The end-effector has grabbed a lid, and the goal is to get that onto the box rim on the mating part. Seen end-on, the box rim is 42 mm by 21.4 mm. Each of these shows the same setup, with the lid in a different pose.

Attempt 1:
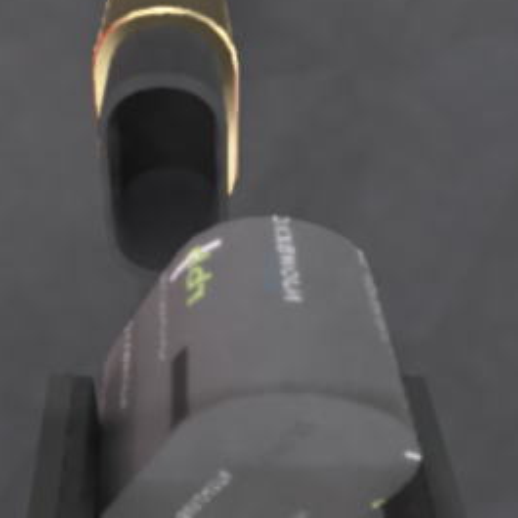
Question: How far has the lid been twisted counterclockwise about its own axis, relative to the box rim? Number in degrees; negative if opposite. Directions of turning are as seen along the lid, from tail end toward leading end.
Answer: -26.5

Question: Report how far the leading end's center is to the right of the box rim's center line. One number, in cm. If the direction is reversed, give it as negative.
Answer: +0.91

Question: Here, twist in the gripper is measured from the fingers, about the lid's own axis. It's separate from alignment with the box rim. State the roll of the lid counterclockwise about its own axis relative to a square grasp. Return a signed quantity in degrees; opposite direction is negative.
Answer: -26.5

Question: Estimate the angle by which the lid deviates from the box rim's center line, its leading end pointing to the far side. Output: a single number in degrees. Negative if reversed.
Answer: -10.6
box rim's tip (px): (165, 185)

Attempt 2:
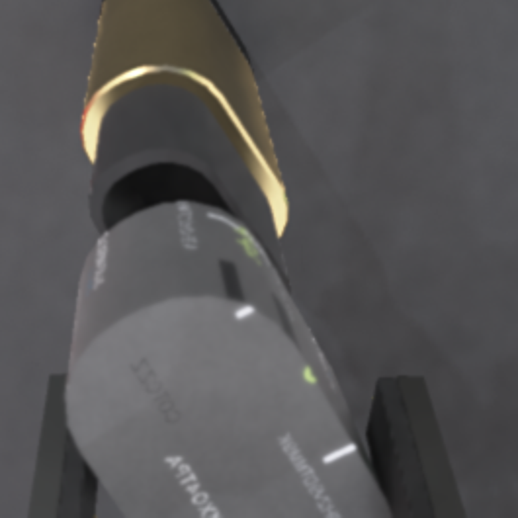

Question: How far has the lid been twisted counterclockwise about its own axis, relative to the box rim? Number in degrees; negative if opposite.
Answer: -2.4

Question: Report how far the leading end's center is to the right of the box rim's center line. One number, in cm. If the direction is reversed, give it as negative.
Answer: +0.18

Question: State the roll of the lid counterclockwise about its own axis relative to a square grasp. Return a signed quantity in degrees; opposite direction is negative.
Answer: +27.0

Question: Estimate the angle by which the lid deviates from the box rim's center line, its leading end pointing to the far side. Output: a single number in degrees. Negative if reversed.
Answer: +11.6

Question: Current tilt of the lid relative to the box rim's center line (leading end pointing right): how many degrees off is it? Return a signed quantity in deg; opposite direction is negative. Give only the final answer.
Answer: -2.9
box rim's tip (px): (192, 253)

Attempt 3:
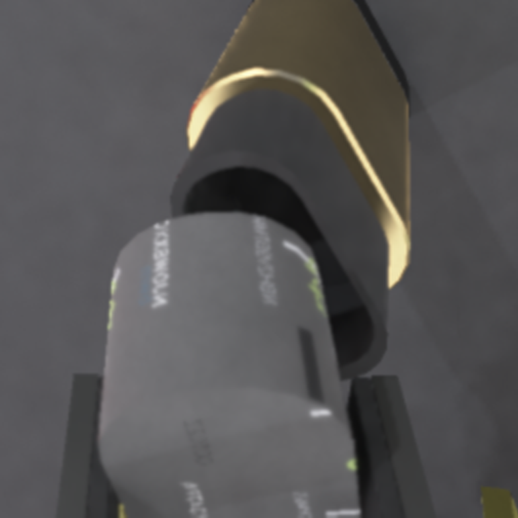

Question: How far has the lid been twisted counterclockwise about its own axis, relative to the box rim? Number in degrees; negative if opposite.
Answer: -23.0

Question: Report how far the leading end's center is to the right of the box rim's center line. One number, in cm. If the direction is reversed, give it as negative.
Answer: -0.48

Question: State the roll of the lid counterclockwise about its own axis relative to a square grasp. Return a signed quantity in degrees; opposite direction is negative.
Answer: +8.7

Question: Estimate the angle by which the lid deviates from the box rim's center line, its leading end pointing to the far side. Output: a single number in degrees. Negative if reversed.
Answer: -8.7

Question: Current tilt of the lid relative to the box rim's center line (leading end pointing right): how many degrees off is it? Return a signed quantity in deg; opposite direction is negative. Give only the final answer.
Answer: -17.3
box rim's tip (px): (277, 272)

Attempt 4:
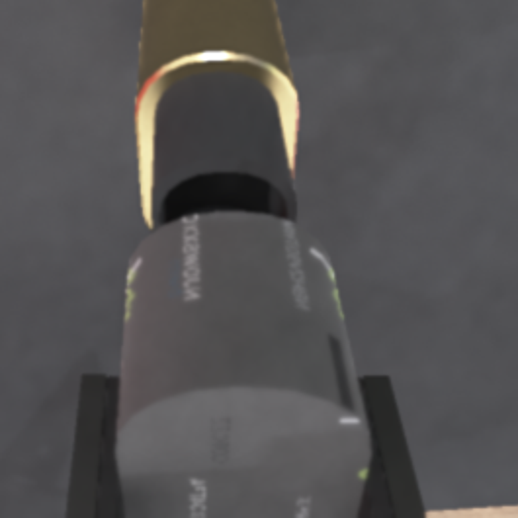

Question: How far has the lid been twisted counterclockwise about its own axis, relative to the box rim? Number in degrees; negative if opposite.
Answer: 0.0

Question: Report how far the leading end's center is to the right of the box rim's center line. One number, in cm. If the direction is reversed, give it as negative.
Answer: 0.00

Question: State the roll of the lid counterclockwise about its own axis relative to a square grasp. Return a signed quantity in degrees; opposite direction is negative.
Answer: 0.0

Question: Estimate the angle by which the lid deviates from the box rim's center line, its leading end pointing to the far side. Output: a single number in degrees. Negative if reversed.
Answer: 0.0

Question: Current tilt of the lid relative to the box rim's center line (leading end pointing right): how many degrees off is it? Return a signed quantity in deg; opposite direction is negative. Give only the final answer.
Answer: 0.0
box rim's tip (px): (222, 259)

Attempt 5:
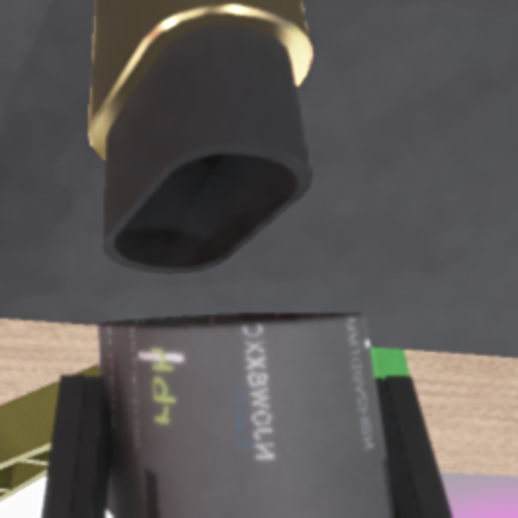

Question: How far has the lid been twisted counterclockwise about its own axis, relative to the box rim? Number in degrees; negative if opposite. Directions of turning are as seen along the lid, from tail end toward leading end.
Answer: +8.1

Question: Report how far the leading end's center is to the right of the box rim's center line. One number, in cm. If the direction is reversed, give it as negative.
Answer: +0.14

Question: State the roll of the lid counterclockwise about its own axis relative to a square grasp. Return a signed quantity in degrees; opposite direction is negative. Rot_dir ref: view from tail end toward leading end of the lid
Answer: -19.3

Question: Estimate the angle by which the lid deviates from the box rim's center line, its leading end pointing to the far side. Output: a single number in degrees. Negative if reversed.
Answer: -21.4

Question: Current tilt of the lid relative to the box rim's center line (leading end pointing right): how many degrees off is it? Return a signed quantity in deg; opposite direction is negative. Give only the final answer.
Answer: -1.1
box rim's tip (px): (199, 218)
